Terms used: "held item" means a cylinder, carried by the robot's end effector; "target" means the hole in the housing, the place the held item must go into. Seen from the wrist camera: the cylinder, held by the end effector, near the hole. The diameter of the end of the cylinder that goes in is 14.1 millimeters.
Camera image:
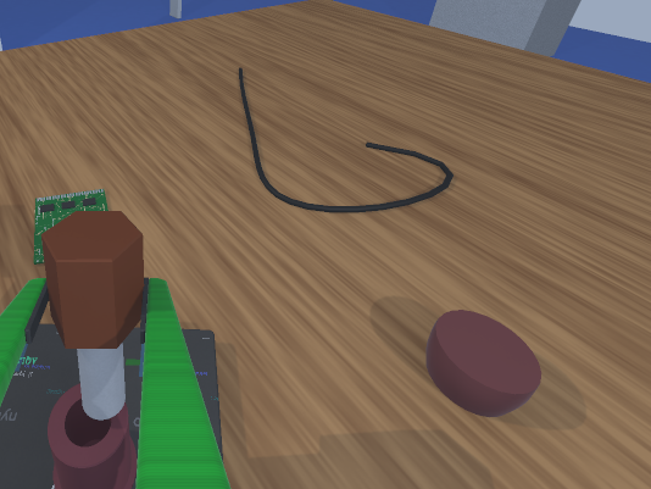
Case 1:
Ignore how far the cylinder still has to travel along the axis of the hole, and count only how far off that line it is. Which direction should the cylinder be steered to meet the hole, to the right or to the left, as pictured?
It should be steered to the left.

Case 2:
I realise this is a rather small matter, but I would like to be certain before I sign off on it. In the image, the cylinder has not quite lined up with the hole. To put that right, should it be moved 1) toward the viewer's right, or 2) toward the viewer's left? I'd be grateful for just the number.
2

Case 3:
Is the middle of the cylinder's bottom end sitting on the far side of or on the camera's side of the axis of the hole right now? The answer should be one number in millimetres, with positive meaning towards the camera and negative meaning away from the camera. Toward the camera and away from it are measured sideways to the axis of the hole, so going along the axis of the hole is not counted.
-3.1

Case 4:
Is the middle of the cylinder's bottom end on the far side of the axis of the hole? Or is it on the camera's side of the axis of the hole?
Far side

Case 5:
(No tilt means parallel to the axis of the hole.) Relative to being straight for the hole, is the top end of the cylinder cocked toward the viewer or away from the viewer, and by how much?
Away from the viewer, 10°
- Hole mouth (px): [88, 420]
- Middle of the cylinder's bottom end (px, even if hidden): [104, 403]
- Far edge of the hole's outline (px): [85, 396]
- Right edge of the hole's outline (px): [111, 413]
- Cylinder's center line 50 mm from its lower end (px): [95, 279]
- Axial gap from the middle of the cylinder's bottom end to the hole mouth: 1.1 mm
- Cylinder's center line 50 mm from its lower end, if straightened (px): [92, 304]
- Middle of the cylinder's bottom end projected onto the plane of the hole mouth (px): [104, 405]
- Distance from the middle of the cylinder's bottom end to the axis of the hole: 6.5 mm
